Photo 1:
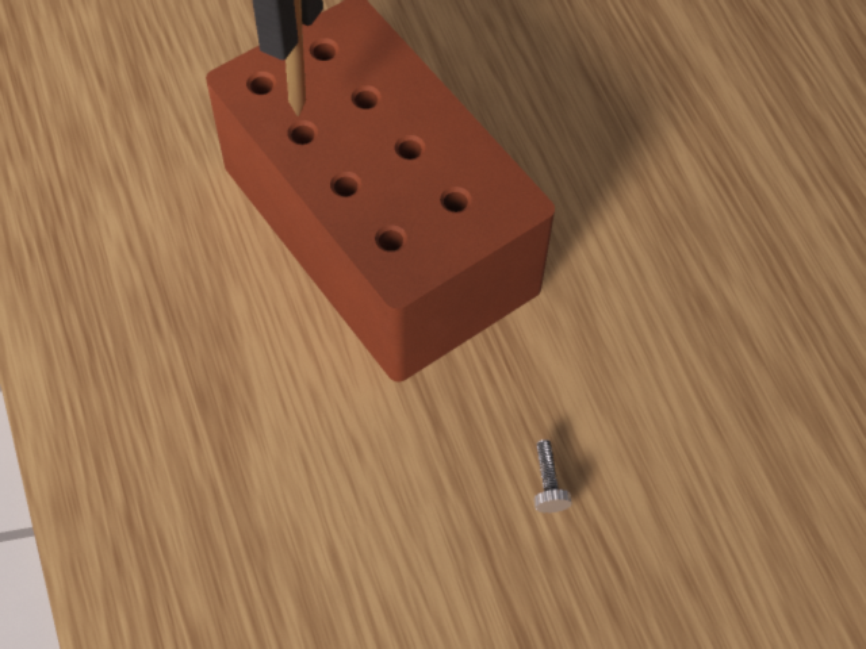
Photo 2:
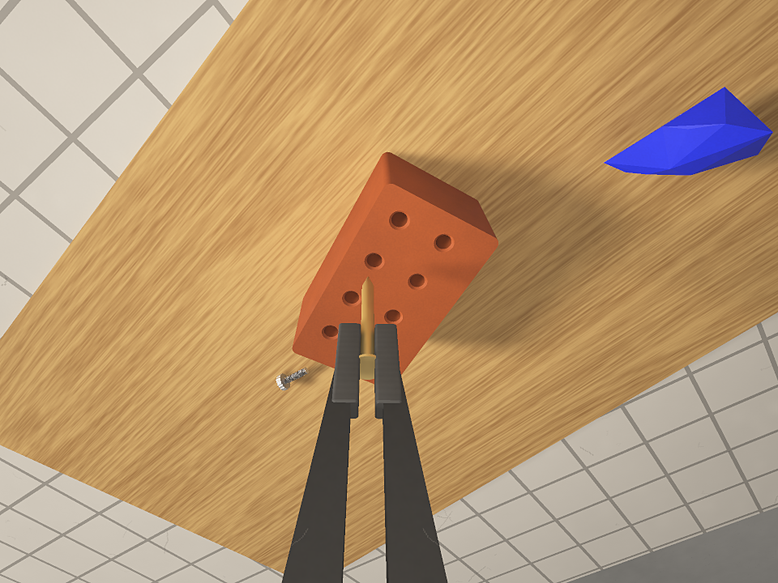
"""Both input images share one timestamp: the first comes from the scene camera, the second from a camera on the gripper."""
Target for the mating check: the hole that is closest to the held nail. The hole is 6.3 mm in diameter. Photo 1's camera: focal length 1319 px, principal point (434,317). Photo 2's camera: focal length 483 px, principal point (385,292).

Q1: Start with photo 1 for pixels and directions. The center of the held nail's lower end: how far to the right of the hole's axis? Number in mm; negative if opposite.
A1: -0.6
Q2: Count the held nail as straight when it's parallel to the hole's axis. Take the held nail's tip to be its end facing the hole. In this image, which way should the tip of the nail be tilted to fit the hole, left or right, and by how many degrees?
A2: Right, 2 degrees
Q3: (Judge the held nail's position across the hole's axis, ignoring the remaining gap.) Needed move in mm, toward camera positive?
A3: -2.7 mm
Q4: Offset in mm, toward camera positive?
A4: 2.7 mm
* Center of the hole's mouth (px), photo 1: (302,132)
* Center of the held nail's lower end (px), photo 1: (298,115)
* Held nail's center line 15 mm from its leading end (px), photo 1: (296,78)
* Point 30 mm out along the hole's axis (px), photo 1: (293,58)
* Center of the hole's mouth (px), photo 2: (374,261)
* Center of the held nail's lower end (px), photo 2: (368,277)
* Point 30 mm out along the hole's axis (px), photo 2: (374,302)
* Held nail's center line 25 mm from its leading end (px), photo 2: (367,316)
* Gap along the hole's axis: 10.9 mm
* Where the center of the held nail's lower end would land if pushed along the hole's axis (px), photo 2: (368,263)
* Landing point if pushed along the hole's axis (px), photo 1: (301,141)
